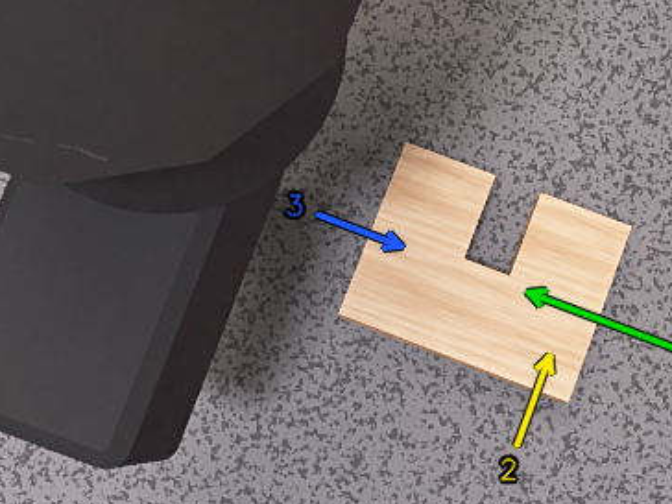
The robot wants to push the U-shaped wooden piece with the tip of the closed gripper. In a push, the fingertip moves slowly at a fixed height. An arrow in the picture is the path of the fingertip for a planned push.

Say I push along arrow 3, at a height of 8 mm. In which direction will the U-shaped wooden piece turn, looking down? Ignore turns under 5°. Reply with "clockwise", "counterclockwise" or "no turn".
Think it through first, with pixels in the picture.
The push goes from [318, 214] to [401, 246].
In the picture, it goes mostly right.
The center of mass is at [481, 277].
The push's line passes through the center of mass.
Pushing right, through the center of mass, slides it with almost no turn.
Answer: no turn
